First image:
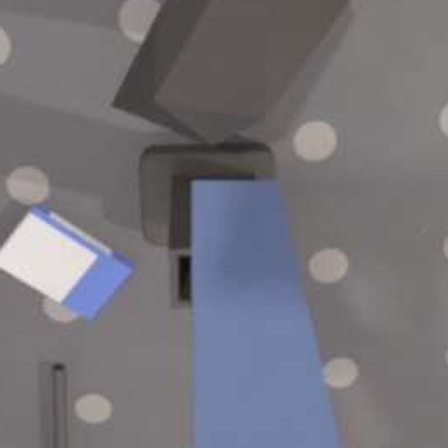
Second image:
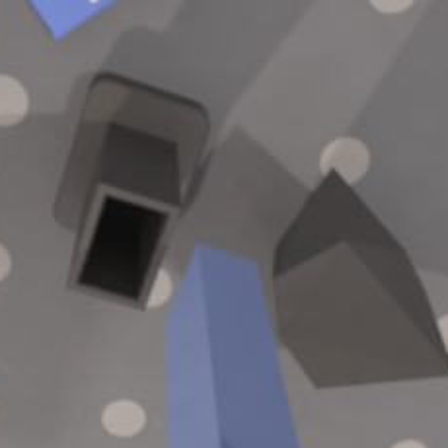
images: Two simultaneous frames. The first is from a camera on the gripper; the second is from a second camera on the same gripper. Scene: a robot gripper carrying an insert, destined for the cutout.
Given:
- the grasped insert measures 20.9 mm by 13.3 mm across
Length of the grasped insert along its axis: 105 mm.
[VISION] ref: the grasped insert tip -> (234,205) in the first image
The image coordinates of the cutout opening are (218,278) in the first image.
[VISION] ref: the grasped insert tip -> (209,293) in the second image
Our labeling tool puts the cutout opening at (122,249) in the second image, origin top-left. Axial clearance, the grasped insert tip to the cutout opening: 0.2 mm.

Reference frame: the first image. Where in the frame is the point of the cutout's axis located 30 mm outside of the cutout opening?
(222,346)

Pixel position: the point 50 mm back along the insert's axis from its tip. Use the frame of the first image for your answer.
(247,317)

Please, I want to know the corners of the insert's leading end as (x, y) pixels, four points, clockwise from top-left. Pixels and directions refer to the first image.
(192,181), (277,181), (274,229), (191,229)

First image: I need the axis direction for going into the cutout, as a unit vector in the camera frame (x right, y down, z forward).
[-0.04, -0.46, 0.89]

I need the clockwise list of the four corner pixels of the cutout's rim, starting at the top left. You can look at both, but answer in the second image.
(106,195), (168,214), (138,300), (78,283)

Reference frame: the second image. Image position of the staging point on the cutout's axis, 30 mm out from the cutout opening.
(117,314)

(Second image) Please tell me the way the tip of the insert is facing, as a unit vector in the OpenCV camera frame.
[-0.04, -0.46, 0.89]

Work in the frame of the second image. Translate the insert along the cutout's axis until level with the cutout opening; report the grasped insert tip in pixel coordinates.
(209,293)

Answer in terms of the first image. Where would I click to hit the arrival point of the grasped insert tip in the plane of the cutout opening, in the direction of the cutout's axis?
(233,205)

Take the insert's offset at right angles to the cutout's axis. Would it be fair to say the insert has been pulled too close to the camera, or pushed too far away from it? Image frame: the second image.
pushed

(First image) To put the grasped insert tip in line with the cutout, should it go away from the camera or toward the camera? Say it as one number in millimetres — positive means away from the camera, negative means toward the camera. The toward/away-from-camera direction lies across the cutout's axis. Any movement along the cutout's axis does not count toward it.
20.9

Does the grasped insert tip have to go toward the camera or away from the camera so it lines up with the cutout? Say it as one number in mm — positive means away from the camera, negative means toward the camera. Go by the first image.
20.9
